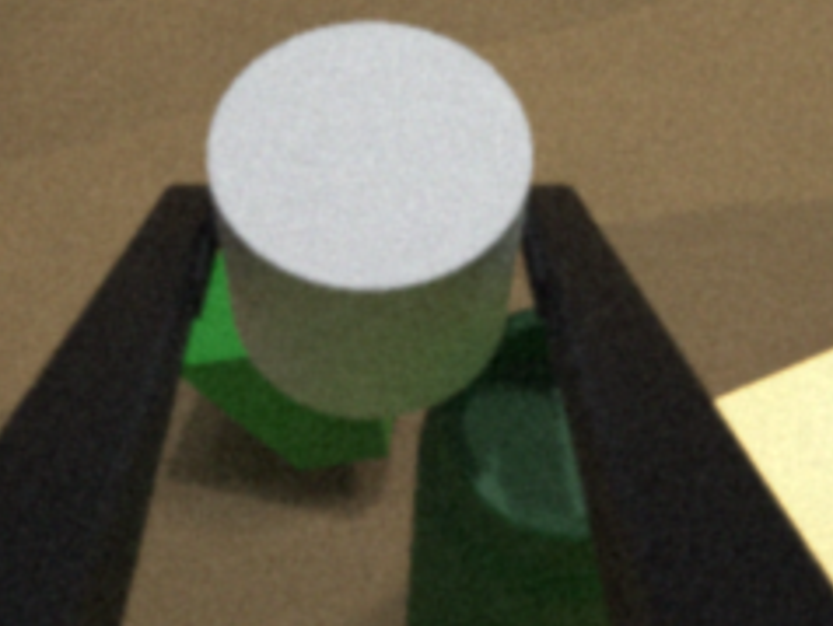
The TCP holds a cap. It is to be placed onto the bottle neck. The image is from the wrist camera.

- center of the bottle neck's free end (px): (564, 414)
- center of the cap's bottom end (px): (369, 288)
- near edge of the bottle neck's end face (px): (556, 533)
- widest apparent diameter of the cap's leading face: 277 px
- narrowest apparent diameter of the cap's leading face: 245 px
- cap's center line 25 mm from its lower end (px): (369, 164)
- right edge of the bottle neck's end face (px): (684, 431)
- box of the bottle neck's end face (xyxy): [446, 307, 684, 534]
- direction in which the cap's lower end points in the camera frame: [0.00, 0.64, 0.77]
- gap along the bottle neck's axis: 1.4 mm
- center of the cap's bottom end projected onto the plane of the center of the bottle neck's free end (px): (369, 294)

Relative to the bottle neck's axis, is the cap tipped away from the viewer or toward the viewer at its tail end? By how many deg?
away, 1 deg

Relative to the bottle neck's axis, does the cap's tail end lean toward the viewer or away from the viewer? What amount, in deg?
away, 1 deg

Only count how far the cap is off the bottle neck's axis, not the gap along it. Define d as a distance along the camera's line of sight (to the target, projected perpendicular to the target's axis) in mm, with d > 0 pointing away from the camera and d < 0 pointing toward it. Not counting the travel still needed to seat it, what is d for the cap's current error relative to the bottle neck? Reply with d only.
11.1

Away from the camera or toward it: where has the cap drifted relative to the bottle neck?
Away from it
